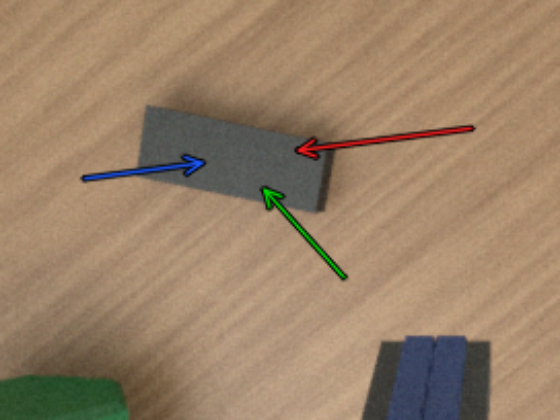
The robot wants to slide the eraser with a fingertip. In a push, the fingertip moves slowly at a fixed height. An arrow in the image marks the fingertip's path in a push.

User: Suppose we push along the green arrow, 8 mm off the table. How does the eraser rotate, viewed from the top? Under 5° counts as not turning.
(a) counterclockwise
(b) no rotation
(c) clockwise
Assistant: a
